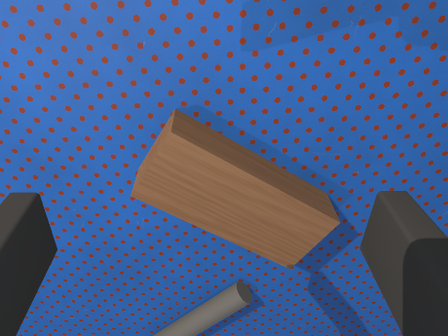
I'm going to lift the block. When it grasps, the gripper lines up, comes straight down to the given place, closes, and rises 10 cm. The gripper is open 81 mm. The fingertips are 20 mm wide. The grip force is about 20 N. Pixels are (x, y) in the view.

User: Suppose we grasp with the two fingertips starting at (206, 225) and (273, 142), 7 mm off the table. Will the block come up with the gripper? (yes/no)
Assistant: yes
